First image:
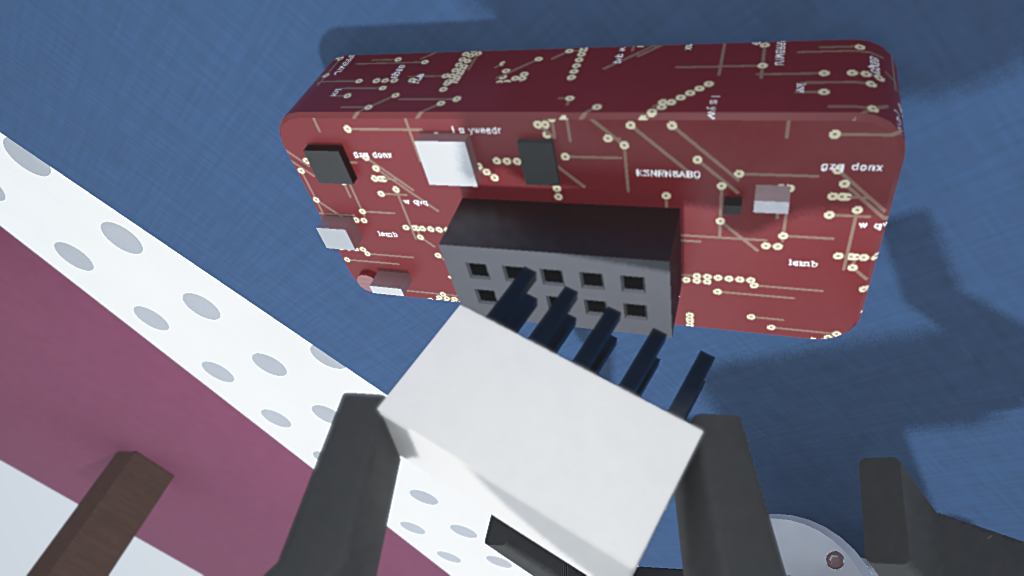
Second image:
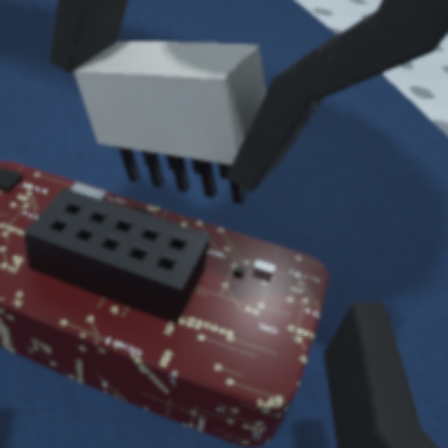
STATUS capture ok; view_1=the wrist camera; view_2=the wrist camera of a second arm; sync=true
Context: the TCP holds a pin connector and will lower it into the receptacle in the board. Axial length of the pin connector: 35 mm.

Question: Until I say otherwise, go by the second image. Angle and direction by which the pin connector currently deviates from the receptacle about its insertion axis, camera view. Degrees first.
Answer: 11° clockwise
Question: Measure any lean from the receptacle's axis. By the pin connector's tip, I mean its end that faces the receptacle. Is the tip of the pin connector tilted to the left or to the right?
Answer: The tip is tilted to the right.
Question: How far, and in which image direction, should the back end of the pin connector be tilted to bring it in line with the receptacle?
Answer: 16° to the right
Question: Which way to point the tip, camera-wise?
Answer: Away from the camera.
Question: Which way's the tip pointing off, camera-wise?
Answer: Toward the camera.
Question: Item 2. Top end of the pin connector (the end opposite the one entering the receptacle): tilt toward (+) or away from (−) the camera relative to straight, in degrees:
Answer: -4°
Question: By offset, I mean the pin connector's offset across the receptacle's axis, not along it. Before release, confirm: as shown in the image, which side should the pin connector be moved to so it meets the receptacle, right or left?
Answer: Left
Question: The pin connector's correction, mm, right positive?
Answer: -18.8 mm
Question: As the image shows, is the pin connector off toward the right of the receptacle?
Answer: Yes
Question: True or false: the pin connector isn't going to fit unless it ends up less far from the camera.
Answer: True
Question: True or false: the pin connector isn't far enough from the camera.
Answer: False
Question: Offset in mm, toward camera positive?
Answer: -5.0 mm
